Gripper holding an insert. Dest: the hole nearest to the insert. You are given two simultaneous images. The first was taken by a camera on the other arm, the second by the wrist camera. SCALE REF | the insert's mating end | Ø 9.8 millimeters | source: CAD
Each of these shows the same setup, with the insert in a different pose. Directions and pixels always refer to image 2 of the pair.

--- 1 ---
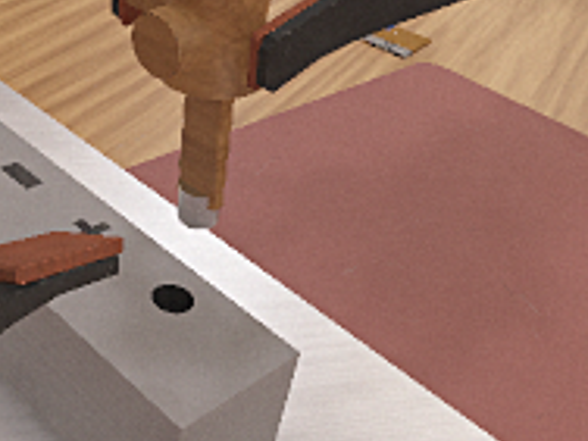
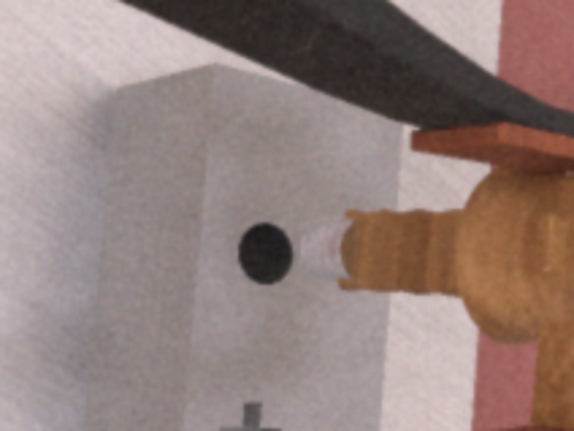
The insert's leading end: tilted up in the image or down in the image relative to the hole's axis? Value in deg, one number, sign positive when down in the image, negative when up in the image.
-3
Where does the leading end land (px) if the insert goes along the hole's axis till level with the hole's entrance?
[245, 253]

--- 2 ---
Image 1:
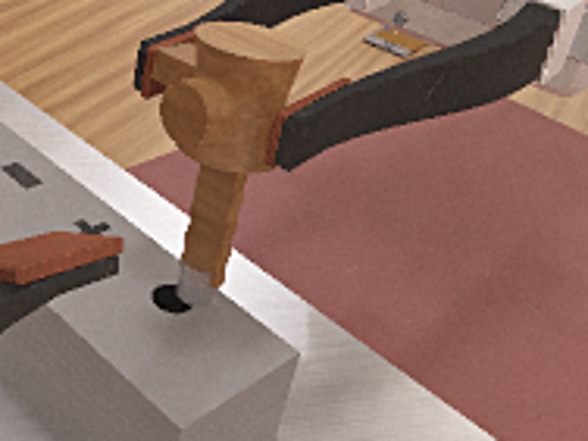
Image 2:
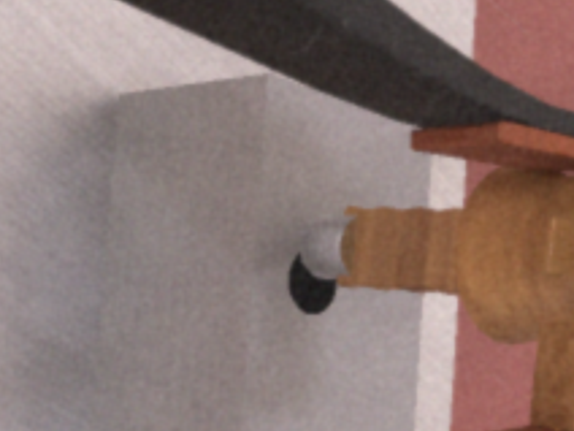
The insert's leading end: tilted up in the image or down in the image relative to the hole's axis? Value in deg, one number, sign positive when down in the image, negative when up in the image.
-3
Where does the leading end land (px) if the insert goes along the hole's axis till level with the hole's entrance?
[306, 246]

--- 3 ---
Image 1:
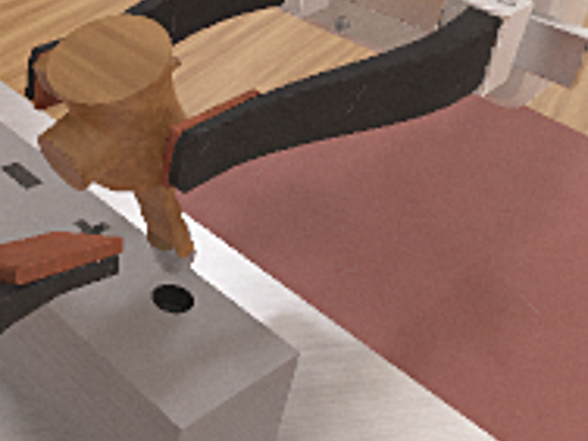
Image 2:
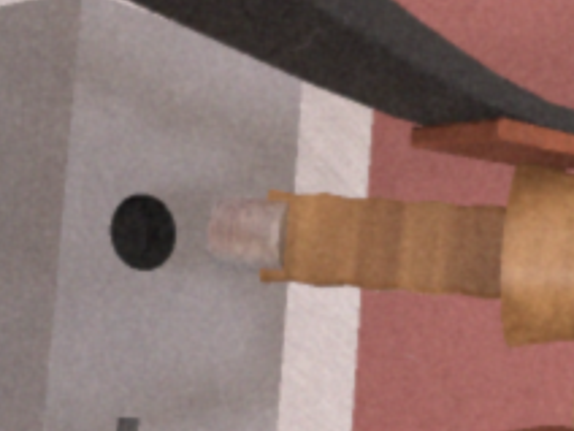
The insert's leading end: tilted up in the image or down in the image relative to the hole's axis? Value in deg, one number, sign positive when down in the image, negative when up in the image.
-6
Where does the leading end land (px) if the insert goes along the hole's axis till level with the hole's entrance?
[154, 236]

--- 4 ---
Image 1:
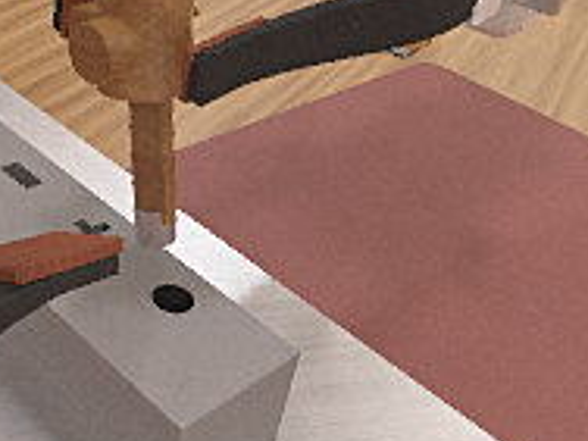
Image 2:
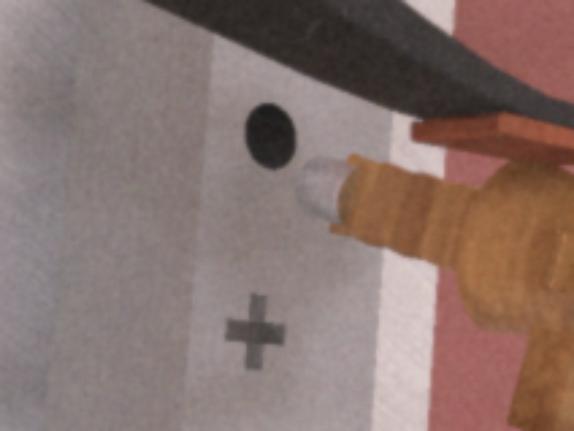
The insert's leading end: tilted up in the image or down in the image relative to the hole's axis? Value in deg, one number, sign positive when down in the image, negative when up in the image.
-14
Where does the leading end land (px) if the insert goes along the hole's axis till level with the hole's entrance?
[265, 190]

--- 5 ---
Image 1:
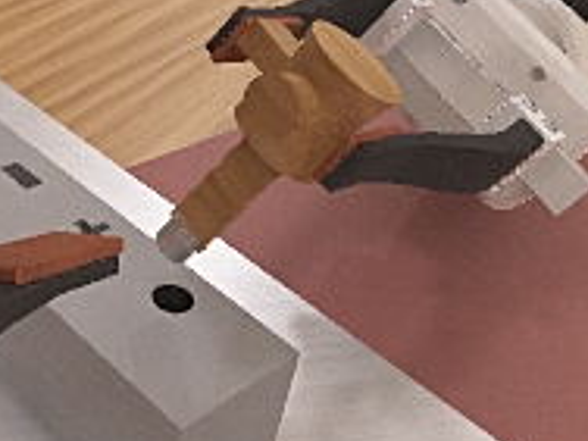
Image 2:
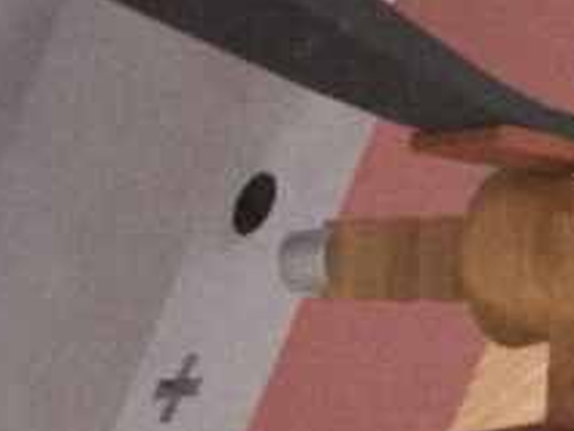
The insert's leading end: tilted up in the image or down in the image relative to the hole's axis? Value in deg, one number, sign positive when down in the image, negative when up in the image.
19
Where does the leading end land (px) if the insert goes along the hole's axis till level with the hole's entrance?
[236, 232]

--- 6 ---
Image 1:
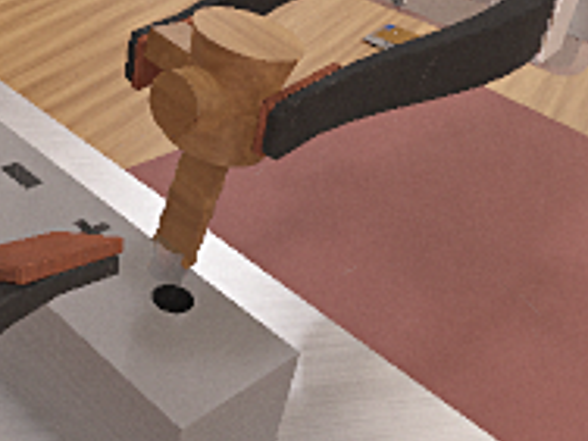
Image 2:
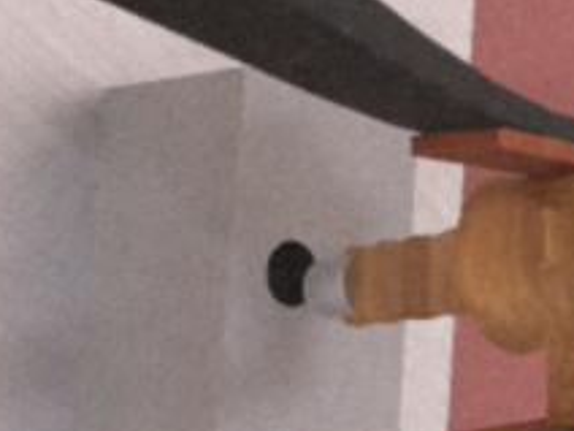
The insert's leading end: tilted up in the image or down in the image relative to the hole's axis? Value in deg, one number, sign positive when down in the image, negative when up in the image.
5
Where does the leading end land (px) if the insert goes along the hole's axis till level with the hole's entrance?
[296, 290]
